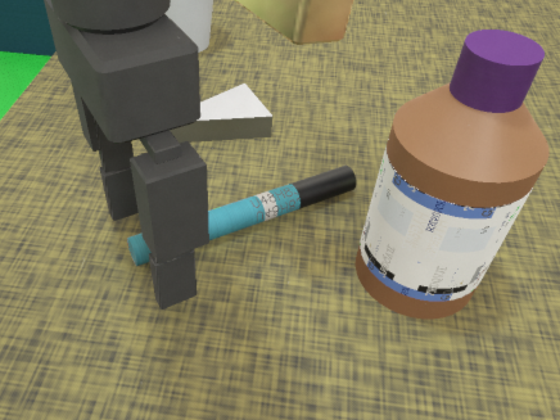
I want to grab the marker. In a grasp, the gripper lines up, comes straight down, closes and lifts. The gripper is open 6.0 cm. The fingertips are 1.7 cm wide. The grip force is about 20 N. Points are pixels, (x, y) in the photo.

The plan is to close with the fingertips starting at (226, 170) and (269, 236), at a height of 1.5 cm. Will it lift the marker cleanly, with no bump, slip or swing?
No.
